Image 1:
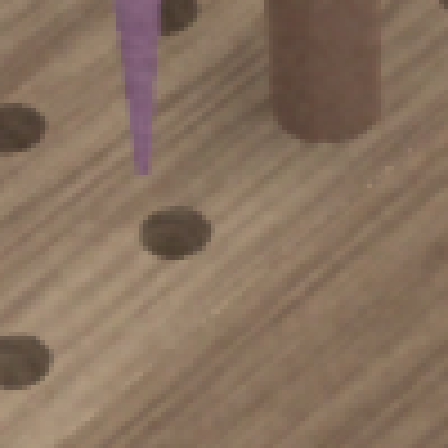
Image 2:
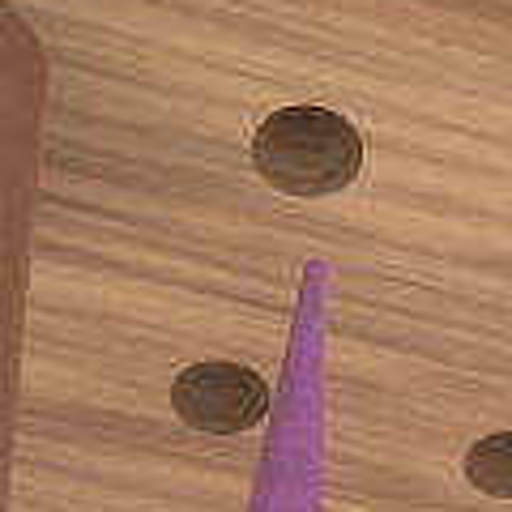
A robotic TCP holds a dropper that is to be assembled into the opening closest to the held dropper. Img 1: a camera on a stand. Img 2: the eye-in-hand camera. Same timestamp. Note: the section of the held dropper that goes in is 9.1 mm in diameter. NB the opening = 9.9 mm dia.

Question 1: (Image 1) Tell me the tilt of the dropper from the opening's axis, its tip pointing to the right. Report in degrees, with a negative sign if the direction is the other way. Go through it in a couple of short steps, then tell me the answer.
Tip at (143, 171)
20 mm back along its center line: (138, 51)
If it were straight, that would be at (133, 60)
The difference has a component of 6.4 px to the right
At about 7.8 px/mm, that's 6.4 / 7.8 = 0.8 mm
Its tail end leans asin(0.8 / 20) = 2° that way, so its tip points to the left
So: -2
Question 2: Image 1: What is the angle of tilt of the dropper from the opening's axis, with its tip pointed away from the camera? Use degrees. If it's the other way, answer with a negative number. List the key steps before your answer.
If it were straight, the dropper would be seen about 45° from end-on
It's seen about 50° from end-on
Its tail end leans 50 - 45 = 5° further from the camera, so its tip points nearer to the camera
So: -5
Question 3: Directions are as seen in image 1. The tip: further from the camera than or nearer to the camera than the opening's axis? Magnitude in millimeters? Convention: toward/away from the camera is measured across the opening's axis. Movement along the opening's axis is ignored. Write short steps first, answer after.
Image 1: tip at (143, 171), opening at (174, 232)
Image 2: tip at (315, 267), opening at (307, 152)
Let g be the gap along the axis, d the offset away from image 1's camera, and s the offset to the right in image 1
s ≈ -3.5 mm
In image 1 it looks 8.4 mm out along the axis: 0.7 g + 0.71 d = 8.4
In image 2 it looks 0.6 mm across the axis (right is positive): -0.86 d - 0.5 s = 0.6
Solving: g = 10.6 mm, d = 1.3 mm
So: Further, 1.3 mm
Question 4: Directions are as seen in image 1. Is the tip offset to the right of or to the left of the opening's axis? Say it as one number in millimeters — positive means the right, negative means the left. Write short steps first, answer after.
Tip at (143, 171), opening at (174, 232)
Gap along the axis ≈ 10.7 mm
Pushed straight in, it lands at (148, 228)
Its miss has a component of 25.8 px to the left
Scale that way ≈ 7.48 px/mm
Offset = 25.8 / 7.48 = 3.4 mm
So: -3.4
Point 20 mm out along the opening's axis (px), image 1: (165, 125)
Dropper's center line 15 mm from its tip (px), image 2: (300, 388)
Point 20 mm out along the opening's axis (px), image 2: (307, 307)
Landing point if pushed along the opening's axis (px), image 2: (314, 186)
